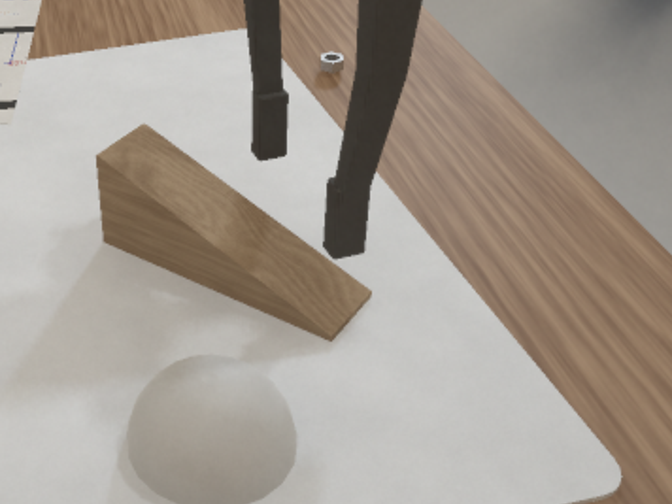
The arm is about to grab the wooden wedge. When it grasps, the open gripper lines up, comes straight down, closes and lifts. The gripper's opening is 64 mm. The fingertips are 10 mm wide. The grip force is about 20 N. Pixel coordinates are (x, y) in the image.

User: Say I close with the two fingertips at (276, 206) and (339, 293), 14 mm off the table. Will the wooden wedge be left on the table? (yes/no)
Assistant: yes
